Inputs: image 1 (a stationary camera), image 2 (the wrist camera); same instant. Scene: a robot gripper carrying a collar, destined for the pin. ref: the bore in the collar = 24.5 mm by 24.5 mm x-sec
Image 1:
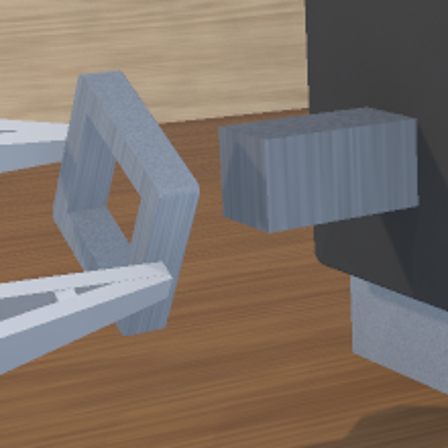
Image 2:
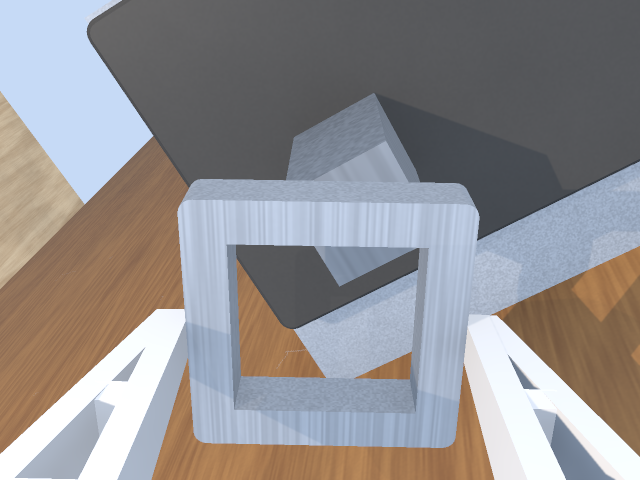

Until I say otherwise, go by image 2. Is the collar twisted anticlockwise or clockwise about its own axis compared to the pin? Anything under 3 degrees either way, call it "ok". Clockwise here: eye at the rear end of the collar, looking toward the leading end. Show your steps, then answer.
Across its leading end, its midline runs from (196, 301) to (456, 305)
Matched to the pin, that would run from (217, 357) to (444, 245)
So it's rolled about 30° clockwise
Answer: clockwise
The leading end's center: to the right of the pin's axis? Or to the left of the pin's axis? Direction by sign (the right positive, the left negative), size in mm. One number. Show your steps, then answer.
Leading end at (326, 303), pin at (361, 216)
Gap along the axis ≈ 17.0 mm
Pushed straight on, it lands at (327, 252)
Its miss has a component of 35.4 px to the left
Scale that way ≈ 6.31 px/mm
Offset = 35.4 / 6.31 = 5.6 mm
Answer: -5.6
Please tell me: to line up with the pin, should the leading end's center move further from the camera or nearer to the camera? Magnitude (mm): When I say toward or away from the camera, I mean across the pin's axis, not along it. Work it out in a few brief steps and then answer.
Image 2: leading end at (326, 303), pin at (361, 216)
Image 1: leading end at (142, 199), pin at (243, 179)
Let g be the gap along the axis, d the offset away from image 2's camera, and s the offset to the right in image 2
s ≈ -5.6 mm
In image 2 it looks 11.5 mm out along the axis: 0.37 g + 0.93 d + 0.06 s = 11.5
In image 1 it looks 18.8 mm out along the axis: 0.89 g + 0.3 d - 0.35 s = 18.8
Solving: g = 16.9 mm, d = 6.0 mm
Answer: 6.0 mm nearer
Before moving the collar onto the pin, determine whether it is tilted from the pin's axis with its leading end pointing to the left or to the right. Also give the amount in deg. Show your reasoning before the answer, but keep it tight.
Leading end at (326, 303)
10 mm back along its center line: (325, 342)
If it were straight, that would be at (325, 342)
The difference has a component of 0.0 px to the left
At about 7.96 px/mm, that's 0.0 / 7.96 = 0.0 mm
Its rear end leans asin(0.0 / 10) = 0° that way
Answer: 0 degrees
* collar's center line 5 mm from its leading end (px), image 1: (117, 203)
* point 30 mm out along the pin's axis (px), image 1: (92, 202)
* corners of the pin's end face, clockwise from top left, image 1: (218, 126), (264, 139), (268, 233), (223, 216)
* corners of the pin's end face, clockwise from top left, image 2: (282, 196), (386, 140), (438, 237), (339, 286)
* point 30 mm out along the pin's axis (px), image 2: (370, 311)
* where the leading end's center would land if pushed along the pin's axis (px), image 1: (224, 186)
